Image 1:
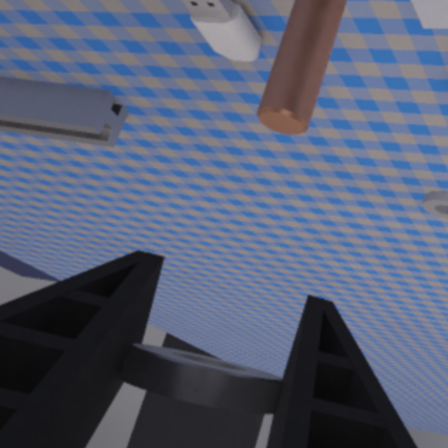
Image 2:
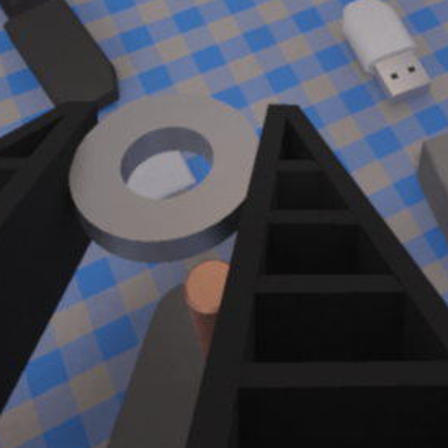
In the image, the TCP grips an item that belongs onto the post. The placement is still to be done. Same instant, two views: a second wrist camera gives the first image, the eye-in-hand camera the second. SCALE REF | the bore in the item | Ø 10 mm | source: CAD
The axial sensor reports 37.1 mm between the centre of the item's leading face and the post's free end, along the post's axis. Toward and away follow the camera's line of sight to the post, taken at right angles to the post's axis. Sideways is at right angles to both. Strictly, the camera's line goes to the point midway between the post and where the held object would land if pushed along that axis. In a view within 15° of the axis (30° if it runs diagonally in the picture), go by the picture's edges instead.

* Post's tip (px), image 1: [281, 123]
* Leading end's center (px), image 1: [209, 361]
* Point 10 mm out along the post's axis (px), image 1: [262, 182]
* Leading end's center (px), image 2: [171, 185]
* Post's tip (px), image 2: [211, 283]
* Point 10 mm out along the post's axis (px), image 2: [204, 257]
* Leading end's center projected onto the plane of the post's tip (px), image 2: [204, 302]
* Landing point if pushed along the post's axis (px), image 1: [287, 117]

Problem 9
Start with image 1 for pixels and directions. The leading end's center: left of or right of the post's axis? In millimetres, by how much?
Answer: Right, 0.5 mm

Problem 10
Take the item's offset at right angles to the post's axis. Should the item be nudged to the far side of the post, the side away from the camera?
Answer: Yes

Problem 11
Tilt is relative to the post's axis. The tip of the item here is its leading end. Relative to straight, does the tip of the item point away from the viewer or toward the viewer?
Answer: toward

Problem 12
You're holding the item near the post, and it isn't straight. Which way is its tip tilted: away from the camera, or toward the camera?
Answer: toward

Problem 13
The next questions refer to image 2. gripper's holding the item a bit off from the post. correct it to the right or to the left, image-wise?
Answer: to the right

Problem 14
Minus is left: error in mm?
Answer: -1.6 mm
